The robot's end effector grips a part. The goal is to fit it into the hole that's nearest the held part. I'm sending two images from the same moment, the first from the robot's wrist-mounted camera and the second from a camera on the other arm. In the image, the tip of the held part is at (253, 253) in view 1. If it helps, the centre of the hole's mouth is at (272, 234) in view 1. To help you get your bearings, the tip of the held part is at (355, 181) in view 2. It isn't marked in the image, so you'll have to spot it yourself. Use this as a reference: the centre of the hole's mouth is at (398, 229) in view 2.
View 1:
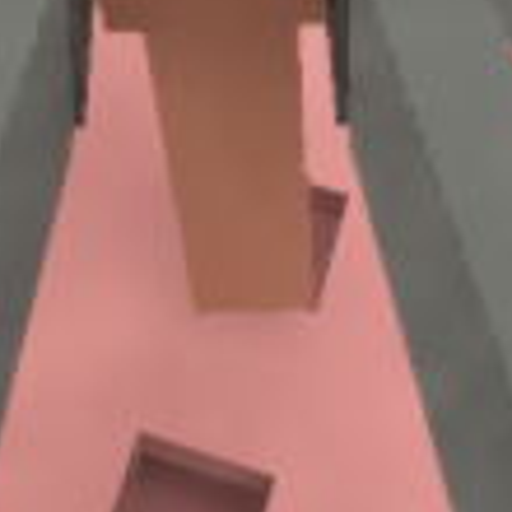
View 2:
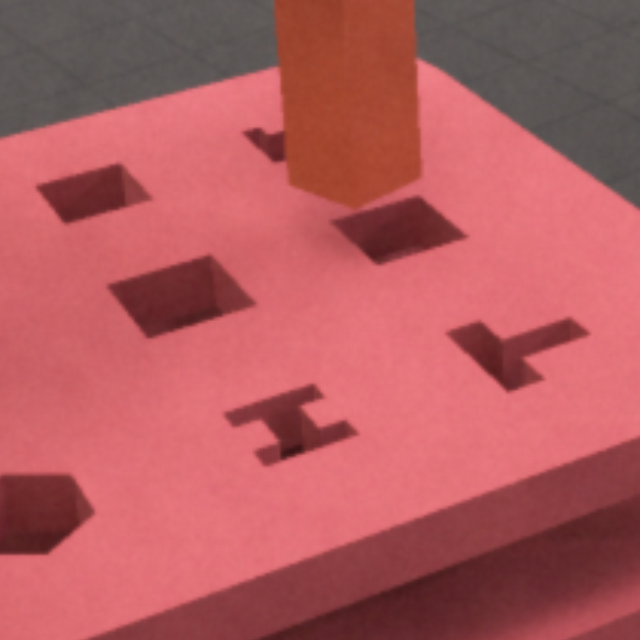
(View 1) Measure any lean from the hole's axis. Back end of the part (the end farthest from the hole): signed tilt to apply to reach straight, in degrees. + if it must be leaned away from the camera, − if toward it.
-2.2°
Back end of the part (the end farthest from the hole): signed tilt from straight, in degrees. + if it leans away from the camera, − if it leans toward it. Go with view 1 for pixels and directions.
2.2°
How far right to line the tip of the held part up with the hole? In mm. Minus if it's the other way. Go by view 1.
+1.7
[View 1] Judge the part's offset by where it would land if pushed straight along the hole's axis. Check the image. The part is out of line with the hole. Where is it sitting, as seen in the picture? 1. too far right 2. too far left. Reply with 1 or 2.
2
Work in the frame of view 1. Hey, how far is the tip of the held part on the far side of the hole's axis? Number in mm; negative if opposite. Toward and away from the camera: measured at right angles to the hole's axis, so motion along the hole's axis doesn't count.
-4.5
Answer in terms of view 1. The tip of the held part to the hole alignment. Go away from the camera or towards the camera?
Away
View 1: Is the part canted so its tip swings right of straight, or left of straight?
Right
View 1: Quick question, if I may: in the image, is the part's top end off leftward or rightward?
It is off 3.1° leftward.
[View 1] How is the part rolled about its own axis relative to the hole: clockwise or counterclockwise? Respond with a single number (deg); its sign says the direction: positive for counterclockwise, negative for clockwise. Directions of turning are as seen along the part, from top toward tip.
+18.1
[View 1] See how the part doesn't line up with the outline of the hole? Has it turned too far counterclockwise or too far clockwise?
counterclockwise
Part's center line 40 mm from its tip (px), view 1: (226, 31)
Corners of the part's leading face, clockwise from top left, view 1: (194, 199), (309, 195), (315, 309), (195, 313)
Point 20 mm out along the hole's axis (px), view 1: (275, 146)
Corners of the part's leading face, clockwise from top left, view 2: (288, 184), (354, 154), (422, 177), (355, 209)
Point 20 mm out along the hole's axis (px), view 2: (391, 66)
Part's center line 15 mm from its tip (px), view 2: (346, 52)
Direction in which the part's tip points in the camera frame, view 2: [0.07, 0.91, 0.40]
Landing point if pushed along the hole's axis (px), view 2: (358, 239)
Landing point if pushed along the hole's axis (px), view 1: (253, 282)
